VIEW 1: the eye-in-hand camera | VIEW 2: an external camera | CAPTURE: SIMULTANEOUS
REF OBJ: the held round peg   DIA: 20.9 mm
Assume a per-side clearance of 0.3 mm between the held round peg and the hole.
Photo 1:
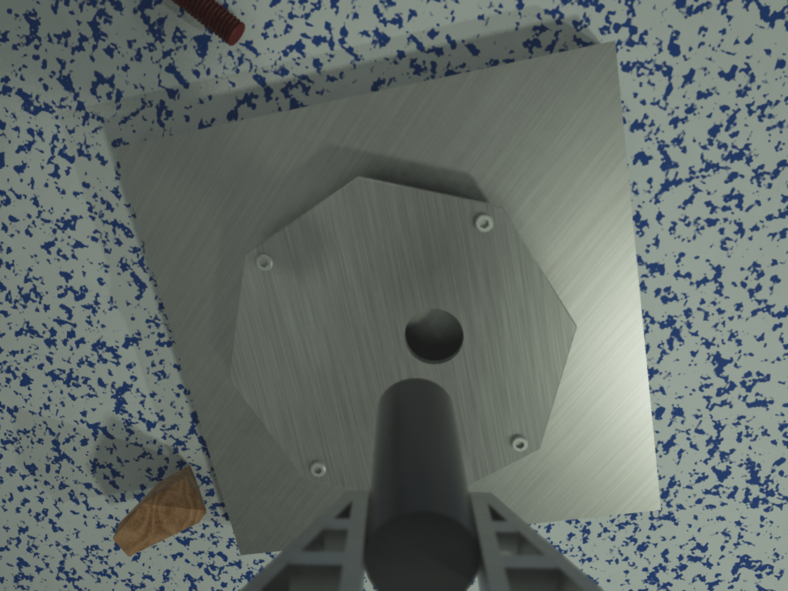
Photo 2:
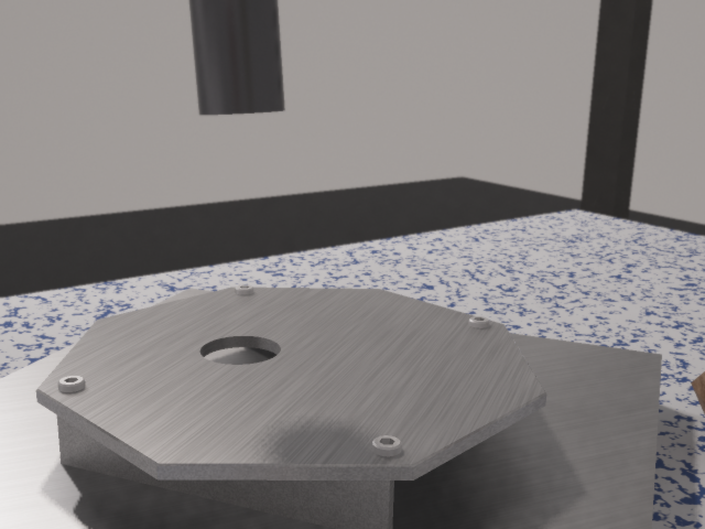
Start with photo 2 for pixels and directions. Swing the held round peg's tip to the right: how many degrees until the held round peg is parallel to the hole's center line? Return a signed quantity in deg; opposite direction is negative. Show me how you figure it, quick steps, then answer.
Tip at (242, 112)
20 mm back along its center line: (235, 27)
If it were straight, that would be at (241, 27)
The difference has a component of 5.2 px to the left
At about 4.24 px/mm, that's 5.2 / 4.24 = 1.2 mm
Its tail end leans asin(1.2 / 20) = 3° that way, so its tip points to the right
So: -3
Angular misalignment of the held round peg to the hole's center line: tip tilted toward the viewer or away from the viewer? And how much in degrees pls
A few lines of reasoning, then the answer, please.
If it were straight, the held round peg would be seen about 85° from end-on
It's seen about 88° from end-on
Its tail end leans 88 - 85 = 3° away from the viewer, so its tip points toward the viewer
So: 3° toward
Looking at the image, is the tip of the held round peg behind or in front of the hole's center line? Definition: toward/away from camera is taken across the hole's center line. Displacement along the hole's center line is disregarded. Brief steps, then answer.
Photo 2: tip at (242, 112), hole at (240, 349)
Photo 1: tip at (415, 414), hole at (433, 336)
Let g be the gap along the axis, d the offset away from photo 2's camera, and s the offset to the right in photo 2
s ≈ 1.4 mm
In photo 2 it looks 57.7 mm out along the axis: 0.93 g + 0.36 d = 57.7
In photo 1 it looks -2.9 mm across the axis (right is positive): 0.7 d - 0.71 s = -2.9
Solving: g = 63.1 mm, d = -2.7 mm
So: In front
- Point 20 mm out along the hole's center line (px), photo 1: (431, 357)
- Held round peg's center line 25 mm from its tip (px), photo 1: (417, 465)
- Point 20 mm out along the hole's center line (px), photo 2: (239, 277)
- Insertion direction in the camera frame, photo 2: [-0.02, 0.96, 0.27]
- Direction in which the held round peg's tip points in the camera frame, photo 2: [0.04, 0.97, 0.22]
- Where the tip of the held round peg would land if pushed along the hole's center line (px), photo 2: (246, 353)
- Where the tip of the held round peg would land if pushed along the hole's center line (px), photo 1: (426, 333)
